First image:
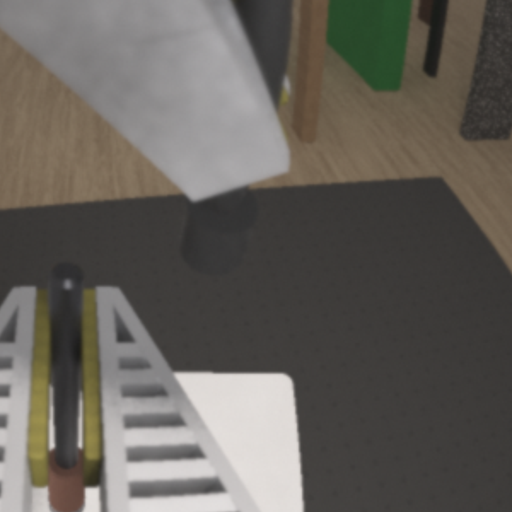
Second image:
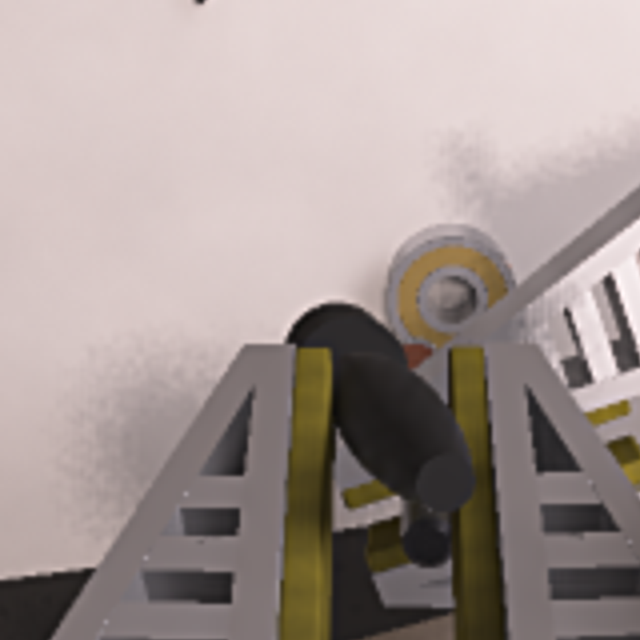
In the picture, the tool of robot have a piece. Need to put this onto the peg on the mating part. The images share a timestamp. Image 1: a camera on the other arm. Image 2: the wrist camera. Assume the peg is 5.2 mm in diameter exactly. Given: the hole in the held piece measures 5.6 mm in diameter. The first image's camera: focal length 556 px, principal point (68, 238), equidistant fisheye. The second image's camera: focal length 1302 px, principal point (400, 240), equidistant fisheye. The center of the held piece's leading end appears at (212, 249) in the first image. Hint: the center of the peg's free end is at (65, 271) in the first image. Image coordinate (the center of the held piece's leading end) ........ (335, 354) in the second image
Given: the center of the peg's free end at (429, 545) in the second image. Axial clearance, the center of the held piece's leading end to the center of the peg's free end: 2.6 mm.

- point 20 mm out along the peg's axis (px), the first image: (65, 149)

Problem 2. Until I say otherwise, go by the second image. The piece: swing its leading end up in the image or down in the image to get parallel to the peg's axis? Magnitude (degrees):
up, 1°
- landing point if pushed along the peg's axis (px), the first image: (208, 262)
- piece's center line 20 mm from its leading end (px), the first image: (236, 144)
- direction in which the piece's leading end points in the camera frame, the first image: [0.05, 0.62, 0.79]

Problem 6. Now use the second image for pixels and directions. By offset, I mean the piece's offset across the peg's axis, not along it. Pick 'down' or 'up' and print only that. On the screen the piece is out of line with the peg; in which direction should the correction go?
down

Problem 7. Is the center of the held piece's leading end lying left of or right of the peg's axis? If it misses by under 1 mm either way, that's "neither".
left

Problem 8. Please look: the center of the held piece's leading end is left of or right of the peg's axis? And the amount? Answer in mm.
left, 8.6 mm
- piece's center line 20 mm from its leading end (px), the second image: (373, 399)
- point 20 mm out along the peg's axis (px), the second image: (436, 626)
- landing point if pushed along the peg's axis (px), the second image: (336, 349)
